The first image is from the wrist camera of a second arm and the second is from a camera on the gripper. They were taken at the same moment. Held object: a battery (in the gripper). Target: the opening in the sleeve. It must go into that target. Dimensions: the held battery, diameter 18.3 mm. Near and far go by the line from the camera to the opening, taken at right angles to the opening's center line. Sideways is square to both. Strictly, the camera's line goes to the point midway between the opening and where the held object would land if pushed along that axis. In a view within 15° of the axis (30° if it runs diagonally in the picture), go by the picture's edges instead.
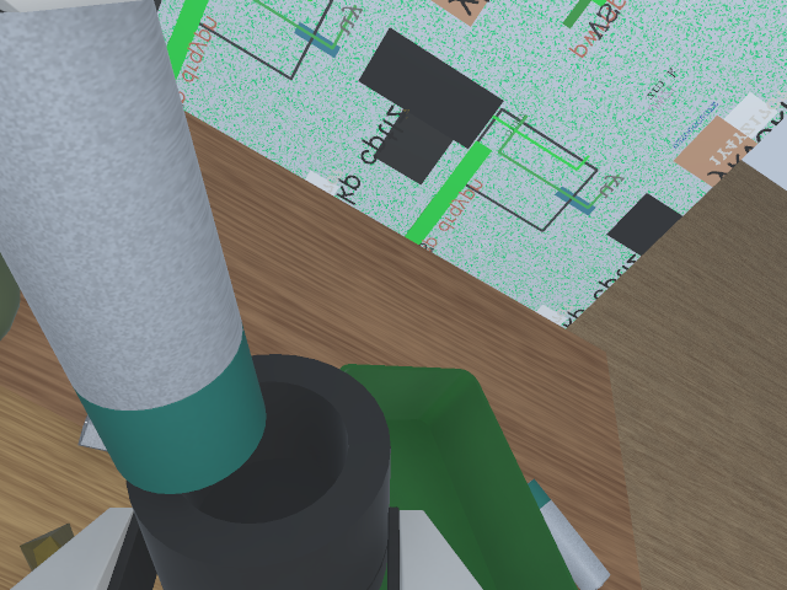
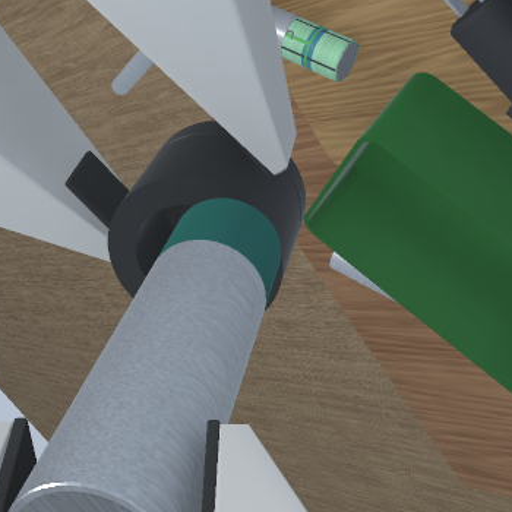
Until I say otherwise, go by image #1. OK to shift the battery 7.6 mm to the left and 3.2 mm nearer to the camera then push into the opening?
No. That move goes the wrong way. Tilt the battery's back end 5° to the right, pivoting on its tip. Shift the battery 7.6 mm to the right and 3.2 mm nearer to the camera. Then push it straight in.
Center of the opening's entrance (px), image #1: [260, 446]
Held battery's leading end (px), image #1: [190, 429]
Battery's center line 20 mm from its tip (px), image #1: [142, 307]
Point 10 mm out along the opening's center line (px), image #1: [251, 390]
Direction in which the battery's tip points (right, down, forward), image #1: [0.06, 0.74, 0.67]
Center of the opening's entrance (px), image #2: [193, 258]
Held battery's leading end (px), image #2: [227, 246]
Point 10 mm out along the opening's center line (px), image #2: [176, 291]
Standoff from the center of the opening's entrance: 2.3 mm
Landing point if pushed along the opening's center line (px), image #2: [231, 239]
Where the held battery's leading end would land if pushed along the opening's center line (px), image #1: [193, 441]
